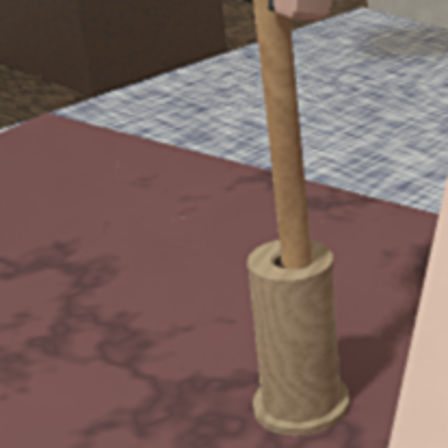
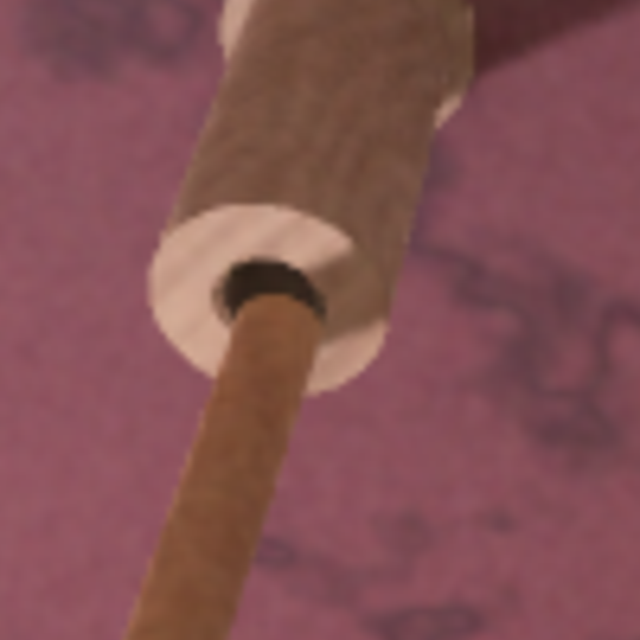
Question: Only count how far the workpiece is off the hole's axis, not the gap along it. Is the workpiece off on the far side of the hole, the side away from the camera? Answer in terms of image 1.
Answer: No

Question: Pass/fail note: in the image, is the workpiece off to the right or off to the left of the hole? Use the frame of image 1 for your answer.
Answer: Off to the right

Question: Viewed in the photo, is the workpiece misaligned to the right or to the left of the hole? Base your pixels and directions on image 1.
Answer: Right

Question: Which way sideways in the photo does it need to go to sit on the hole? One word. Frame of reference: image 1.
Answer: left
